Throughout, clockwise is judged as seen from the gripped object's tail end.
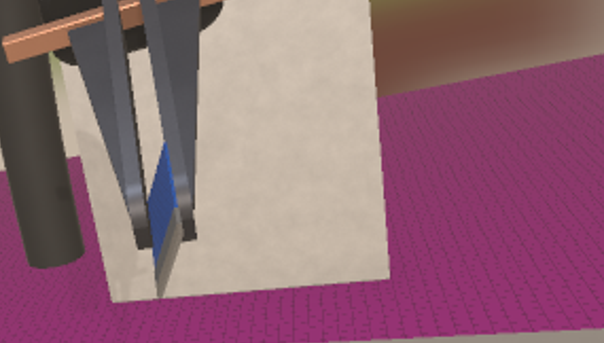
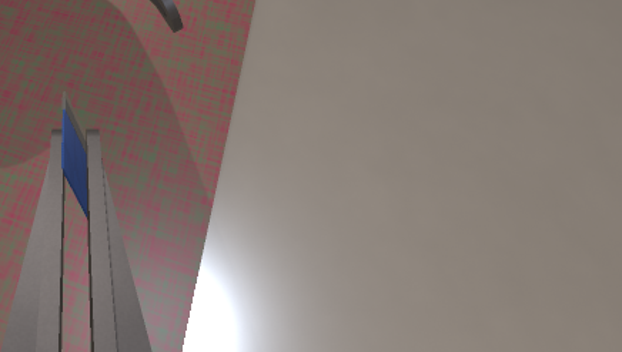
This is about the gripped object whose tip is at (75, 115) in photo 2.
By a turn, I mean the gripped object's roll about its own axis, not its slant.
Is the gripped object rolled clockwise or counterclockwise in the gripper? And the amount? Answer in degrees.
19.7° counterclockwise
